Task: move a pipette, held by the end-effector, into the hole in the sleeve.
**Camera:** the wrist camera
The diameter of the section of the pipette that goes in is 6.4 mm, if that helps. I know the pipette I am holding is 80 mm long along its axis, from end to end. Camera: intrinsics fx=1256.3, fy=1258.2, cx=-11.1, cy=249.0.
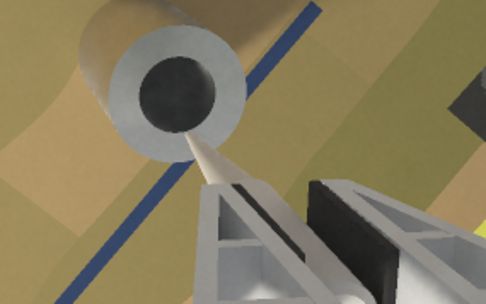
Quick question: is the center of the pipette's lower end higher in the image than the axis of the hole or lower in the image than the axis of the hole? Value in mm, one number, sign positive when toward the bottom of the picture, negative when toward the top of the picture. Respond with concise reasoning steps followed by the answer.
Tip at (189, 135), hole at (177, 95)
Gap along the axis ≈ 10.1 mm
Pushed straight in, it lands at (177, 121)
Its miss has a component of 25.9 px toward the bottom of the picture
Scale that way ≈ 6.07 px/mm
Offset = 25.9 / 6.07 = 4.3 mm
Answer: 4.3
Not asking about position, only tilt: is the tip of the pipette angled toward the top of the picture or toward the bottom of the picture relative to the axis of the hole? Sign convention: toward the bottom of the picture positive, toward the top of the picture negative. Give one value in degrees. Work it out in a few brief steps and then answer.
Tip at (189, 135)
20 mm back along its center line: (215, 166)
If it were straight, that would be at (217, 167)
The difference has a component of 0.5 px toward the top of the picture
At about 6.93 px/mm, that's 0.5 / 6.93 = 0.1 mm
Its rear end leans asin(0.1 / 20) = 0° that way
Answer: 0
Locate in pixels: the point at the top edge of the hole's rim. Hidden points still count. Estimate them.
(179, 56)
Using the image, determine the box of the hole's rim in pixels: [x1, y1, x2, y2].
[139, 56, 215, 132]
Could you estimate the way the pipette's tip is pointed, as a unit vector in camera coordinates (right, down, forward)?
[-0.03, -0.31, 0.95]
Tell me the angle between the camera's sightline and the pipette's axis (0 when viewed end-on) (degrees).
17°
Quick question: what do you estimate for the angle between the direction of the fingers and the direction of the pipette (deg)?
1°
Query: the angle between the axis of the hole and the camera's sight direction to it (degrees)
16°
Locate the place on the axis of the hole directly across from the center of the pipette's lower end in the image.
(189, 108)
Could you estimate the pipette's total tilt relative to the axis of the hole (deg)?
1°
